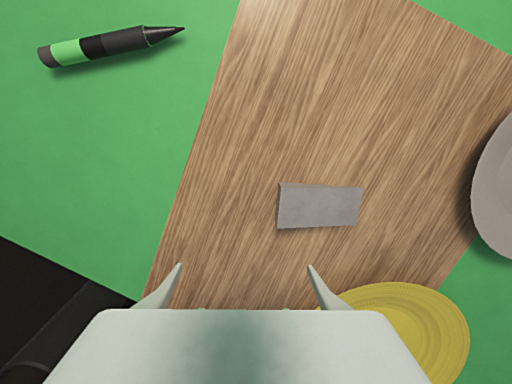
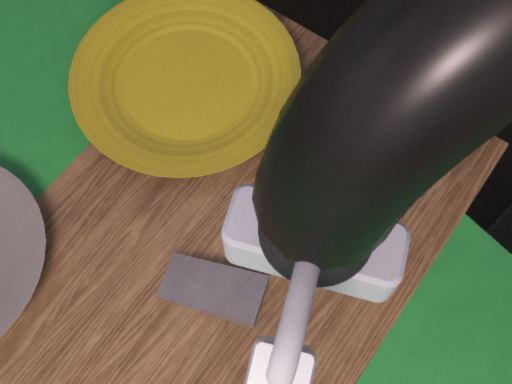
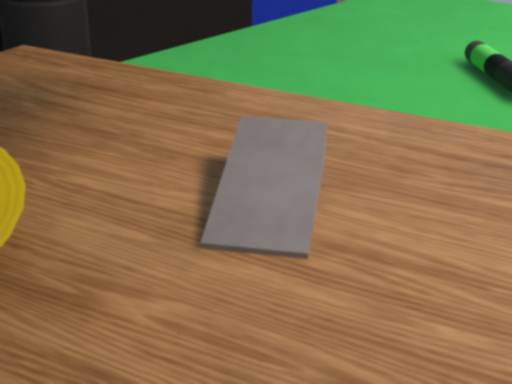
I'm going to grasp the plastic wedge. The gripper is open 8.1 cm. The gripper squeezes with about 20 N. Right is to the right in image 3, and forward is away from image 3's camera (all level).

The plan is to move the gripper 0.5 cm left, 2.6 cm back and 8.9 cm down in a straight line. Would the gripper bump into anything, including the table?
No
